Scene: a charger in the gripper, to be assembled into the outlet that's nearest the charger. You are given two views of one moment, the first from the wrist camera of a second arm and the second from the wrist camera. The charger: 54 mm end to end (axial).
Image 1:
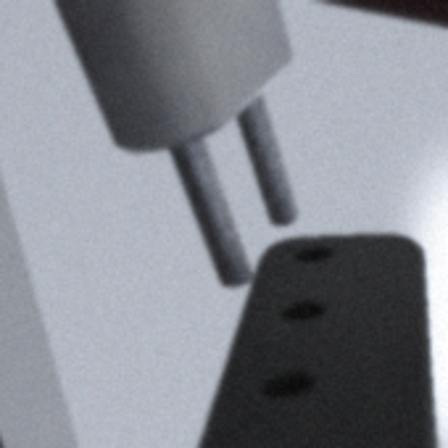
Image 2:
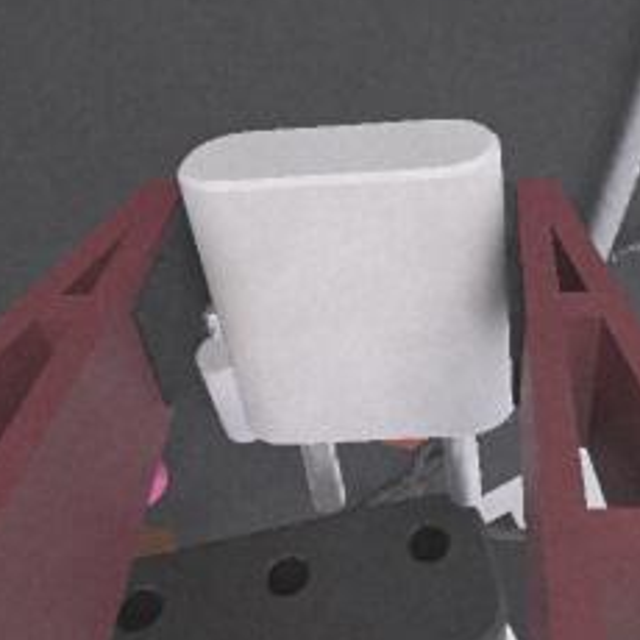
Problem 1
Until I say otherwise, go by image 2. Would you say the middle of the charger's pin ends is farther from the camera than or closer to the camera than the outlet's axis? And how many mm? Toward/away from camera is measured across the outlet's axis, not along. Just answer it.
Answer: Farther, 6.5 mm
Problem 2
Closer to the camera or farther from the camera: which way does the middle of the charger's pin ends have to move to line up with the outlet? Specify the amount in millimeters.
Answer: Closer, 6.5 mm
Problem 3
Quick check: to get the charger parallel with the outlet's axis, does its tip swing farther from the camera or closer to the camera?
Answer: Farther
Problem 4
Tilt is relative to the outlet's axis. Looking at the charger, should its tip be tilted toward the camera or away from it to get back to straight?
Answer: away
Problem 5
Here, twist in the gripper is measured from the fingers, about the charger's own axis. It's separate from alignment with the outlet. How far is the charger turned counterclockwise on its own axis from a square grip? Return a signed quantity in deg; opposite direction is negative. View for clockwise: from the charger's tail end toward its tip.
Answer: 0
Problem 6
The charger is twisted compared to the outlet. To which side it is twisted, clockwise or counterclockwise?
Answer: Clockwise
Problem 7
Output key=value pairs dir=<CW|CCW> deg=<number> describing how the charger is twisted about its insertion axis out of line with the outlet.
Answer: dir=CW deg=14
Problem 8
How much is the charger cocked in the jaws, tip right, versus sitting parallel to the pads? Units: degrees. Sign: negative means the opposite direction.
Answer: +4
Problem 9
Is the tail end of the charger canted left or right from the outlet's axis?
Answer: Left
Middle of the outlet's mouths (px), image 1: [307, 280]
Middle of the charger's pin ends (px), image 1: [263, 250]
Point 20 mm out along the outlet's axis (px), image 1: [282, 101]
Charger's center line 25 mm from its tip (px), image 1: [187, 28]
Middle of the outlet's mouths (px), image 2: [358, 558]
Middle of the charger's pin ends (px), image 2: [398, 500]
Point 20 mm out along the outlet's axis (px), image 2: [343, 469]
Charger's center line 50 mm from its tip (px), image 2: [344, 184]
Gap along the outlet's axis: 1.7 mm
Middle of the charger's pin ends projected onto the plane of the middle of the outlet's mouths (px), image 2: [398, 507]
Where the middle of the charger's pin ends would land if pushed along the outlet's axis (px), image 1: [265, 263]
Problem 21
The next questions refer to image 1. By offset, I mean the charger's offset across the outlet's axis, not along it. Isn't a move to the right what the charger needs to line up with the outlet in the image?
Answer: Yes
